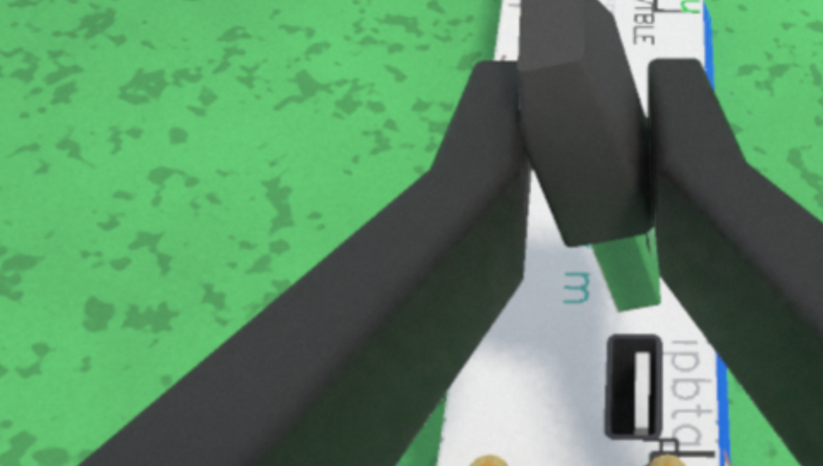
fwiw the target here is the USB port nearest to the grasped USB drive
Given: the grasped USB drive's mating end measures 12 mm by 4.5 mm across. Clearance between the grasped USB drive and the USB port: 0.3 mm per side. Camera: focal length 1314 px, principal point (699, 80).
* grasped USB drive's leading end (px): (637, 262)
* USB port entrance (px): (634, 385)
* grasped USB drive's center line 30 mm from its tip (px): (556, 40)
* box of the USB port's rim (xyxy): [609, 337, 657, 435]
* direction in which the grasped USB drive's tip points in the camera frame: [0.19, 0.71, 0.68]
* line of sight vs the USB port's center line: 34°
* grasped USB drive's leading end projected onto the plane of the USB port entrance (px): (634, 385)
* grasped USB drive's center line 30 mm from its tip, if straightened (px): (641, 32)

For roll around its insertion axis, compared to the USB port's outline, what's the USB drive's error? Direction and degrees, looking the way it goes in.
Counterclockwise 3°

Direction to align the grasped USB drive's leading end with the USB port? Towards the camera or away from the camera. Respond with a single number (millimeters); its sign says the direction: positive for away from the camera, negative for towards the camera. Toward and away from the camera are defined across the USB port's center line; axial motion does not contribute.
0.0

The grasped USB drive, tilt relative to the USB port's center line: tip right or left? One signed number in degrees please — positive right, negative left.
+14

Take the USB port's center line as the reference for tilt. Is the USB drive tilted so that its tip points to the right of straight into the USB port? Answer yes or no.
yes

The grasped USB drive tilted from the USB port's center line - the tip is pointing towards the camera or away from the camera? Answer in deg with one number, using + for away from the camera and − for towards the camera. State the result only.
+1

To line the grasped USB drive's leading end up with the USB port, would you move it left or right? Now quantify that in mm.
left, 0.1 mm

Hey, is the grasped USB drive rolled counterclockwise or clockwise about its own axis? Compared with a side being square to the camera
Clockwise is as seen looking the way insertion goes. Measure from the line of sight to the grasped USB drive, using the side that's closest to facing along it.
clockwise

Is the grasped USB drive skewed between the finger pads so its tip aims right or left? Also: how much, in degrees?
right, 14°
